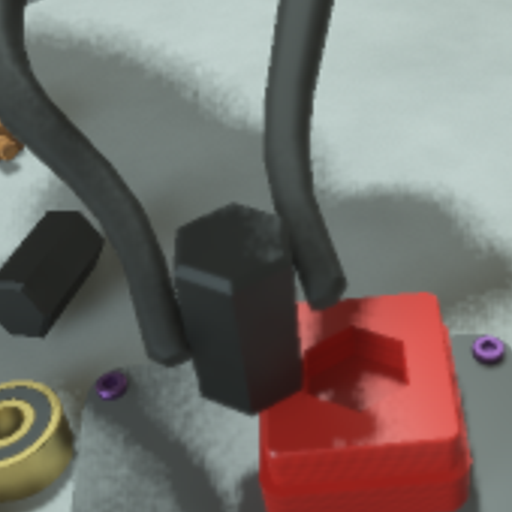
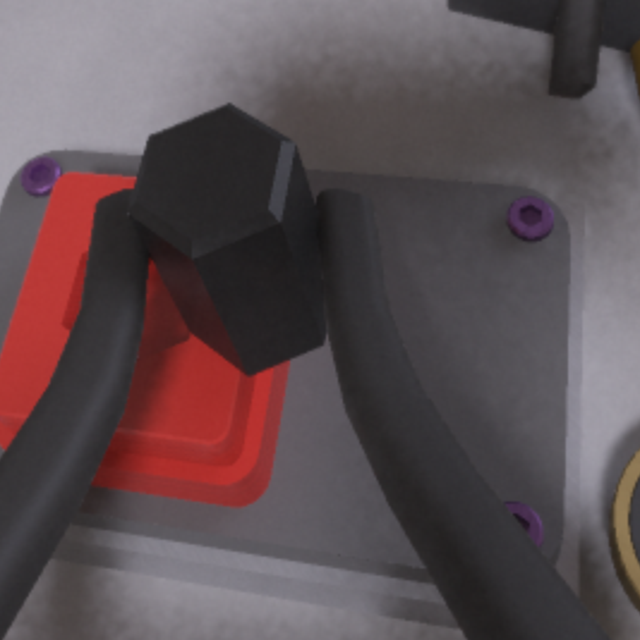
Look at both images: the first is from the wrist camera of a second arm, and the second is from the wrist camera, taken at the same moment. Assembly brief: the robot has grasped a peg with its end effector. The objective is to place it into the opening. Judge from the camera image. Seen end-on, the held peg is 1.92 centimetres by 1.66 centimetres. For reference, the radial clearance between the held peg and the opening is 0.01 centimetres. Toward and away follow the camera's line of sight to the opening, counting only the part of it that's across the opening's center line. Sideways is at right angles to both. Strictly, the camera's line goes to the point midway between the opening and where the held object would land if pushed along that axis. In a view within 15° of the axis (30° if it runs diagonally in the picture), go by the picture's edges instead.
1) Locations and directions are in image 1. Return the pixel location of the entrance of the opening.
[355, 366]
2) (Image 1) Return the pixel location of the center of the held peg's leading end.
[252, 374]
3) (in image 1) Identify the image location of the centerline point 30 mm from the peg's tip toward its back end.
[231, 242]
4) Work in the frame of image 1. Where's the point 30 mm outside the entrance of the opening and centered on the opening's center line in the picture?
[344, 227]
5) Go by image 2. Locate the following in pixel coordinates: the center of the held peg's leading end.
[265, 306]
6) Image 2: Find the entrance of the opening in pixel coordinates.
[133, 295]
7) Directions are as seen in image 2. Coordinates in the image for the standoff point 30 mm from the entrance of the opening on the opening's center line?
[66, 177]
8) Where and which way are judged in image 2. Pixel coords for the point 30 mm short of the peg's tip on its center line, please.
[210, 173]
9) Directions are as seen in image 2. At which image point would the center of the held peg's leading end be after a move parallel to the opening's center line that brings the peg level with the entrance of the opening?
[266, 308]
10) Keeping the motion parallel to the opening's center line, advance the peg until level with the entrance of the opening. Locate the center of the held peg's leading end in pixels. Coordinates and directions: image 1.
[253, 377]
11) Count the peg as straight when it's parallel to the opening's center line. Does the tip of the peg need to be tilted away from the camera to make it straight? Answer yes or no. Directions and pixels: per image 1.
no
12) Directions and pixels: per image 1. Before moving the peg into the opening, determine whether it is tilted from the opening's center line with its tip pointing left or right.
Left
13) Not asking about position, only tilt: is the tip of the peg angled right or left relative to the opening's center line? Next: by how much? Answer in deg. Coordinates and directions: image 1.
Left, 2 deg
